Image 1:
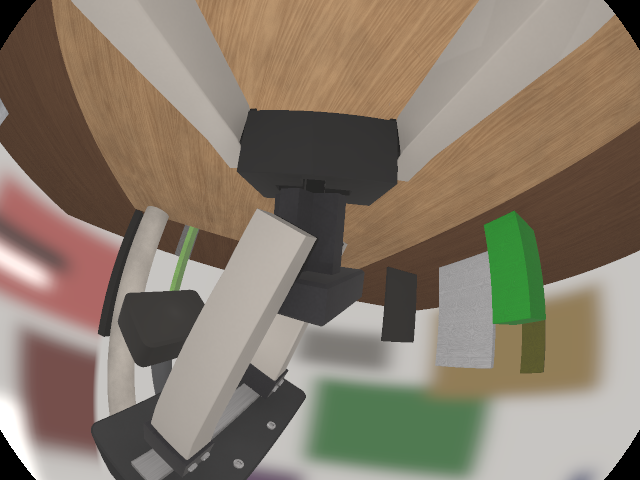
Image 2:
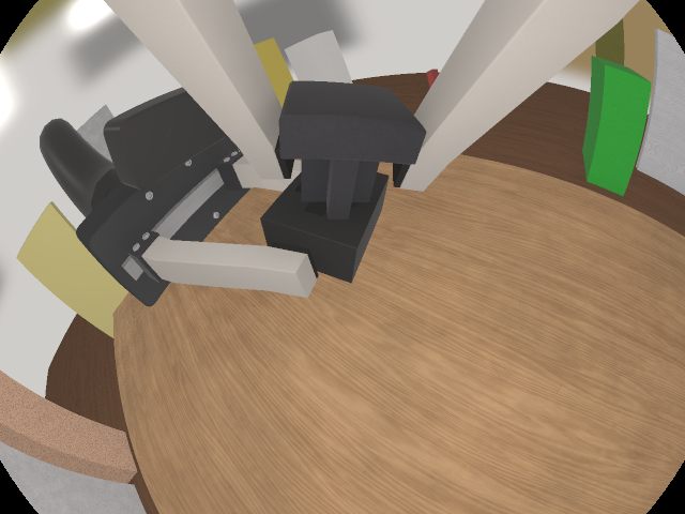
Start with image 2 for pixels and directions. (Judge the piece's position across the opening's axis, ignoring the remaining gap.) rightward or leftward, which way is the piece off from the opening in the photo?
rightward

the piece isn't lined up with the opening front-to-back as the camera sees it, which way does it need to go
back, away from the camera

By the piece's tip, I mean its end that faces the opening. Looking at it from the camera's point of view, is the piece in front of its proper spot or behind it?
front

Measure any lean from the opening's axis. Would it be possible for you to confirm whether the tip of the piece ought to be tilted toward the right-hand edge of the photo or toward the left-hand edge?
It ought to be tilted toward the right-hand edge.

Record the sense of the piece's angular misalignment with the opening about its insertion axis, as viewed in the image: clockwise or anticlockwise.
anticlockwise

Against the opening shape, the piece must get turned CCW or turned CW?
CW

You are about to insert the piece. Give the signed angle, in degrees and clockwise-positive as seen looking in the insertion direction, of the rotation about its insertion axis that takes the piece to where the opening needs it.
+27°

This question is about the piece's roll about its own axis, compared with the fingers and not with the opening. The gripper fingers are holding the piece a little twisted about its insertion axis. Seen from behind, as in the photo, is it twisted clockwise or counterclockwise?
Counterclockwise

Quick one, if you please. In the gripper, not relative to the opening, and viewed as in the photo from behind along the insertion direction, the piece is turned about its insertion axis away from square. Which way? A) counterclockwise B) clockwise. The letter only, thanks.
A
